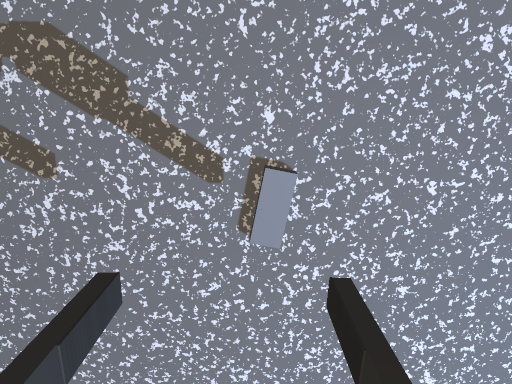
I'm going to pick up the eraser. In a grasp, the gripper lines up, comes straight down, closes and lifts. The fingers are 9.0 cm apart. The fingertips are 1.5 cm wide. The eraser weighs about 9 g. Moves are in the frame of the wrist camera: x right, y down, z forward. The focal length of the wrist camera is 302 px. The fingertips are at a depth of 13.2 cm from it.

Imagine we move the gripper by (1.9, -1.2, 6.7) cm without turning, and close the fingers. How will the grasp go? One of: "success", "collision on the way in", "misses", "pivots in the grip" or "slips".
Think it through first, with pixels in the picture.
Open fingertips: (196, 236) and (332, 239)
Their height above the table: 0.7 cm
Way in: clear.
The fingers overlap it by 0.4 cm from their tips.
Width at the pads: 2.1 cm
Once gripped, the pads press on it about 5° from head-on.
Weight: about 9 g
Center of mass: (272, 207), 2.1 cm horizontally from the middle of where it's gripped
The pads can hold that.
Answer: success

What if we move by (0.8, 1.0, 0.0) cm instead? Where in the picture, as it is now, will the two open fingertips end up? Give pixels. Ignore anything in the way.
(140, 310) and (346, 314)

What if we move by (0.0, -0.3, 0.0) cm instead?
(121, 280) and (327, 284)
